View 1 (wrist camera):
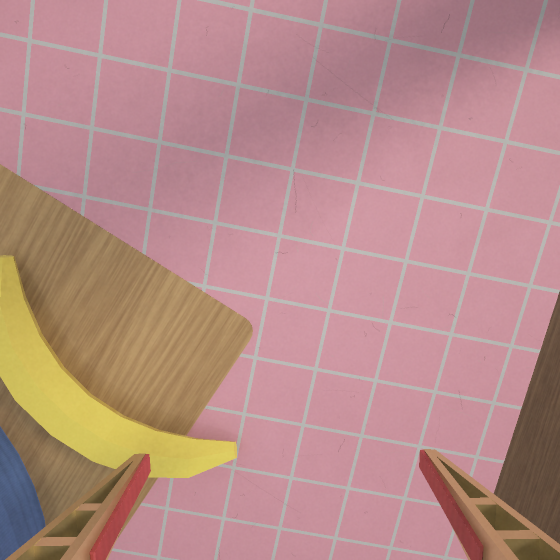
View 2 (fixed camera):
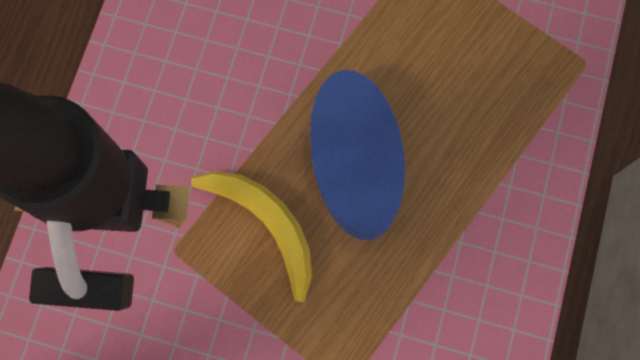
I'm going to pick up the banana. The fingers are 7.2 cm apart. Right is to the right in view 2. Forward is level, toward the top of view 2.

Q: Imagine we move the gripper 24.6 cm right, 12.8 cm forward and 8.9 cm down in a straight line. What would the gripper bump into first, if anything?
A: The oval block
